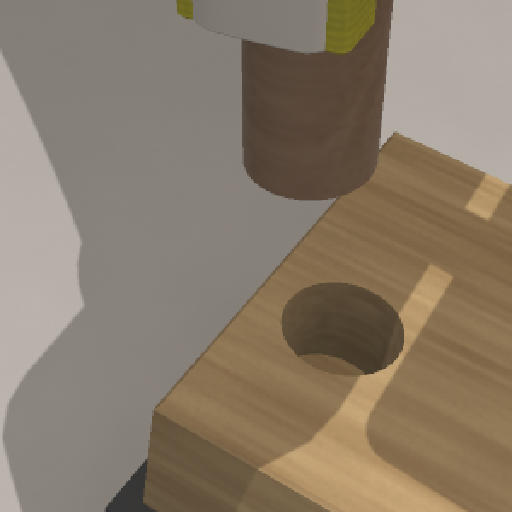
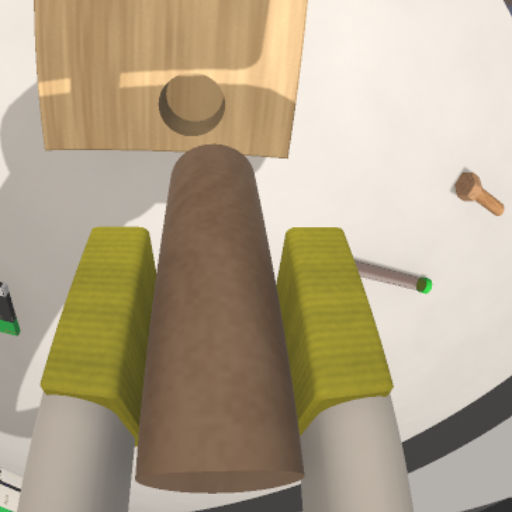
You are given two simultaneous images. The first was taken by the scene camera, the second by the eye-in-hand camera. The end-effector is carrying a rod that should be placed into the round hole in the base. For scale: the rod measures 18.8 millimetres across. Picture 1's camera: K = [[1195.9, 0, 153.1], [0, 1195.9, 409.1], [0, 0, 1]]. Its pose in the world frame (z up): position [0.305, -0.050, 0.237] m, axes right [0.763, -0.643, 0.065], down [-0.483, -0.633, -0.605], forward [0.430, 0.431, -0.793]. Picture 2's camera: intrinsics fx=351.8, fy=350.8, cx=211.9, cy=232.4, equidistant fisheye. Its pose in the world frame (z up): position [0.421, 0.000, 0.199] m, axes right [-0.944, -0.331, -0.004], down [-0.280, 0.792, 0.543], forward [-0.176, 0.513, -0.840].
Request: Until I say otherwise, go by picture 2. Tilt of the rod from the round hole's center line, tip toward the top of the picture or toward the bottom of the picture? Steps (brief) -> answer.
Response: Tip at (212, 181)
50 mm back along its center line: (218, 404)
If it were straight, that would be at (211, 378)
The difference has a component of 30.3 px toward the bottom of the picture
At about 4.3 px/mm, that's 30.3 / 4.3 = 7.0 mm
Its tail end leans asin(7.0 / 50) = 8° that way, so its tip points toward the top of the picture
Answer: Up

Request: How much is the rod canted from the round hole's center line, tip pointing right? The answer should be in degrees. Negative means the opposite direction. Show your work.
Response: Tip at (212, 181)
50 mm back along its center line: (218, 404)
If it were straight, that would be at (211, 378)
The difference has a component of 7.1 px right
At about 8.64 px/mm, that's 7.1 / 8.64 = 0.8 mm
Its tail end leans asin(0.8 / 50) = 1° that way, so its tip points left
Answer: -1

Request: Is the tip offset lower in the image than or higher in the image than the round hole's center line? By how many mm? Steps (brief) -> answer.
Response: Tip at (212, 181), round hole at (191, 105)
Gap along the axis ≈ 36.4 mm
Pushed straight in, it lands at (213, 134)
Its miss has a component of 29.5 px toward the bottom of the picture
Scale that way ≈ 3.05 px/mm
Offset = 29.5 / 3.05 = 9.7 mm
Answer: Lower, 9.7 mm

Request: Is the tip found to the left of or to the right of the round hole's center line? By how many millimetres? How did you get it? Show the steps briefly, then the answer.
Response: Tip at (212, 181), round hole at (191, 105)
Gap along the axis ≈ 36.4 mm
Pushed straight in, it lands at (213, 134)
Its miss has a component of 21.3 px right
Scale that way ≈ 3.21 px/mm
Offset = 21.3 / 3.21 = 6.6 mm
Answer: Right, 6.6 mm
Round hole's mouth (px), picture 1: (342, 327)
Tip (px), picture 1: (310, 157)
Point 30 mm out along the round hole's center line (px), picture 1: (382, 191)
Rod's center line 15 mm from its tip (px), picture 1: (313, 64)
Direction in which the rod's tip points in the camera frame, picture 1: [0.07, 0.65, 0.76]
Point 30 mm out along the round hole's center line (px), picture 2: (183, 132)
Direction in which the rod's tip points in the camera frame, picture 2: [-0.01, -0.66, 0.76]
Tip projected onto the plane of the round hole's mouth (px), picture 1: (272, 328)

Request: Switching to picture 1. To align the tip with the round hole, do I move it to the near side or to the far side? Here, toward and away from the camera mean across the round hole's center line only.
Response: Far side
